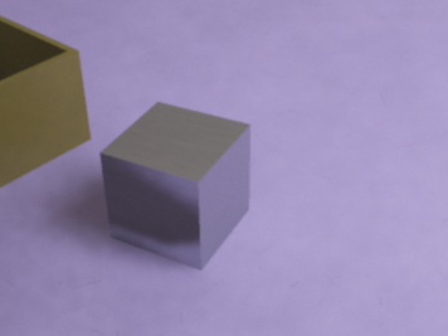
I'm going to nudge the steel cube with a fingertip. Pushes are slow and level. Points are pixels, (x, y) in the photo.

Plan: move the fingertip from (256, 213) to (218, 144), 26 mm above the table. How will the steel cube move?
It slides, and turns counterclockwise by about 40° (seen from above).
